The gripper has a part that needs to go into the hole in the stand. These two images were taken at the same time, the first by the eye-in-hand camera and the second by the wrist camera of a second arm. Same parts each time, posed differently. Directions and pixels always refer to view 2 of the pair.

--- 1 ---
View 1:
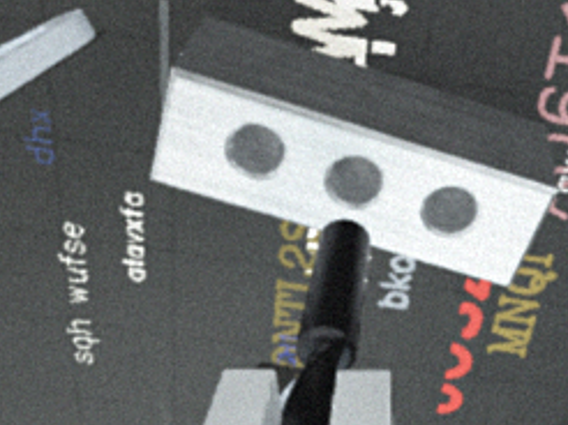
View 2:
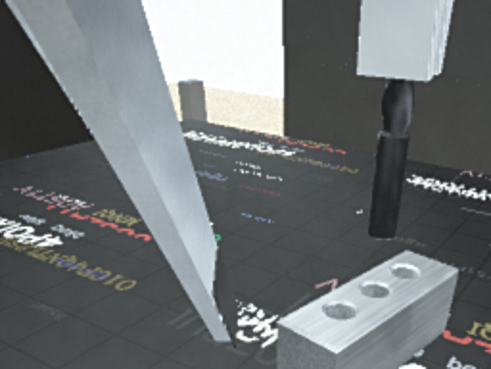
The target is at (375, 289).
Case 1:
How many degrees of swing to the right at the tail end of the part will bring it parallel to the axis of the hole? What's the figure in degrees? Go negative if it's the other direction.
0
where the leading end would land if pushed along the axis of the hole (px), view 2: (375, 289)

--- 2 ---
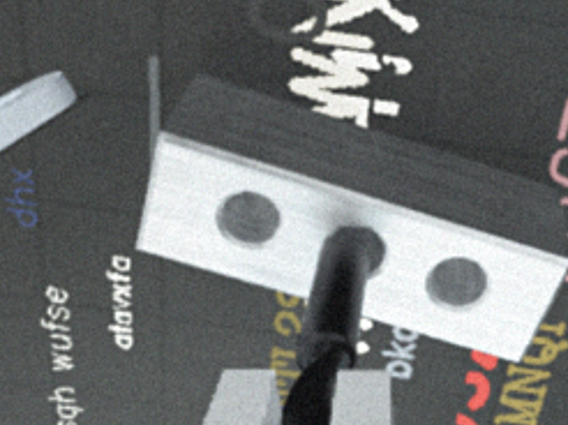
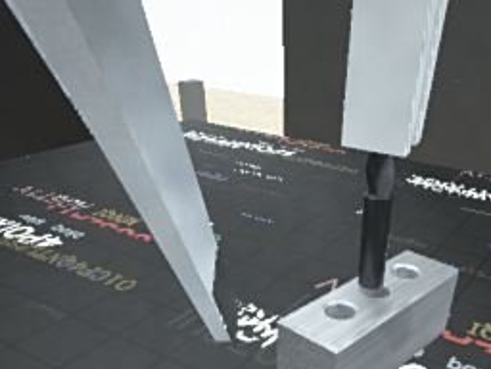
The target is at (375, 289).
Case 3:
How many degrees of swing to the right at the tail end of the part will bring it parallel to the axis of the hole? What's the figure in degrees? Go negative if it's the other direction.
2
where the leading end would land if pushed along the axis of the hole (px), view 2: (370, 290)

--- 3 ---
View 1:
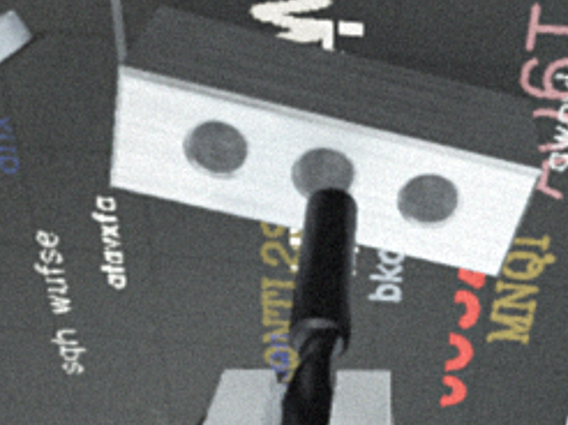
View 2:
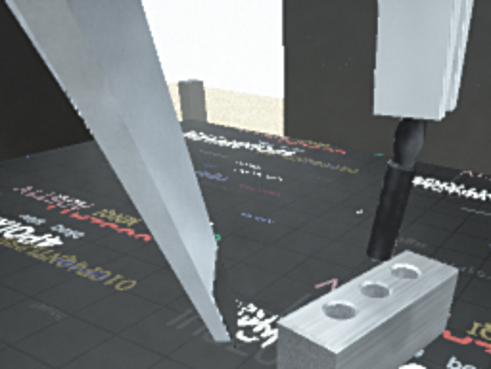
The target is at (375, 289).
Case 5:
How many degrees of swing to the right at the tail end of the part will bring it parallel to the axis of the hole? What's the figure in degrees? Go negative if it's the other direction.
-7
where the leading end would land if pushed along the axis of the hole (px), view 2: (375, 285)

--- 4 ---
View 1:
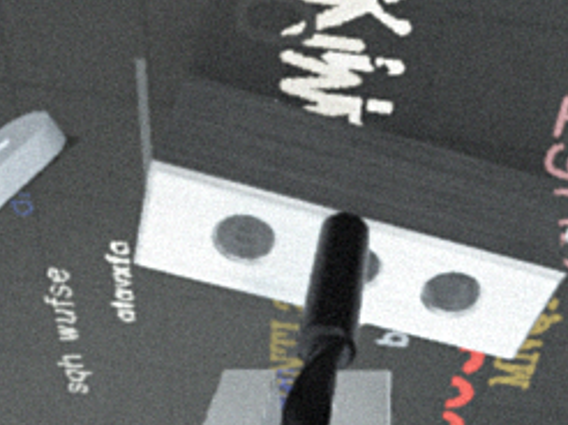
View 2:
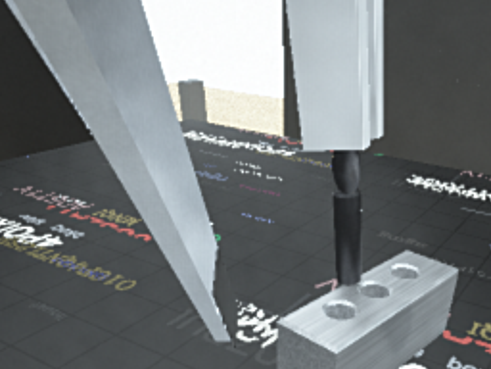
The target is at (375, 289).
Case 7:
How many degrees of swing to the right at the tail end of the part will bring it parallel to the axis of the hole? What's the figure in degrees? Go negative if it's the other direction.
6
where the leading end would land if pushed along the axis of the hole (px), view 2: (349, 283)

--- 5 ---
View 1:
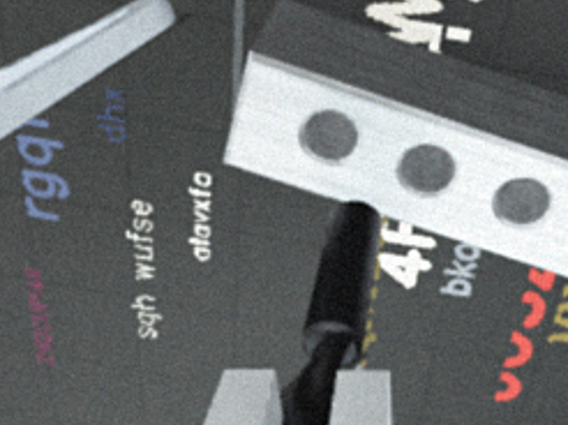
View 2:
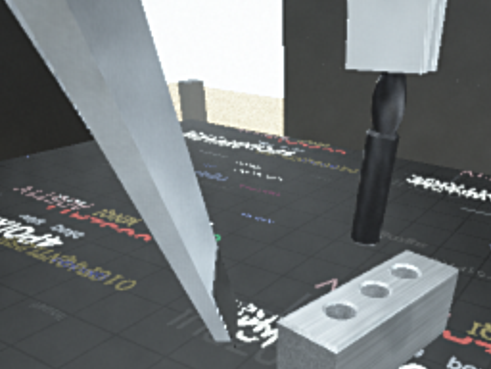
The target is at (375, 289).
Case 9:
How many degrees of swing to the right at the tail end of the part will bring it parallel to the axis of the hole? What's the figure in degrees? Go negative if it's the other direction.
-4
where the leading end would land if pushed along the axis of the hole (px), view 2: (358, 301)
